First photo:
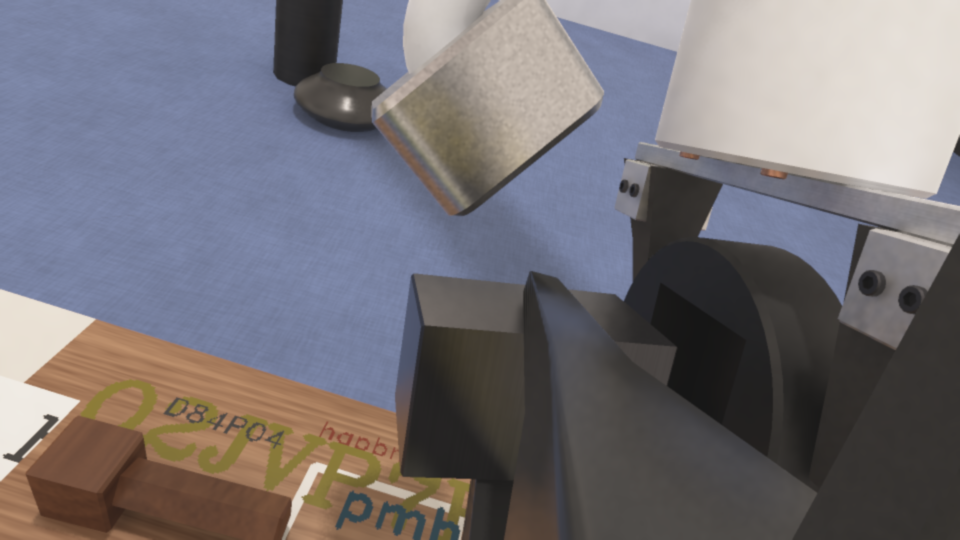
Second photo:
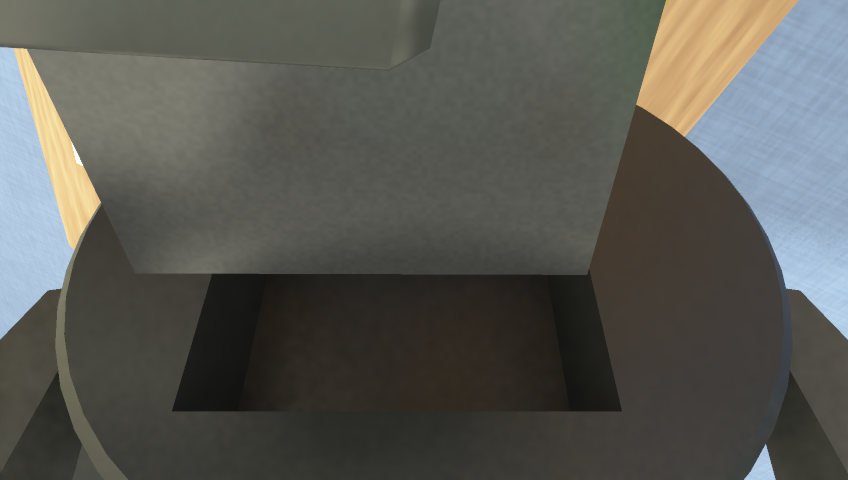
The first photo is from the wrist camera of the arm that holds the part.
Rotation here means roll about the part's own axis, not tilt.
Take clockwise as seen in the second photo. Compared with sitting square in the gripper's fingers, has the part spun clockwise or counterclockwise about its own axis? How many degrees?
4° counterclockwise
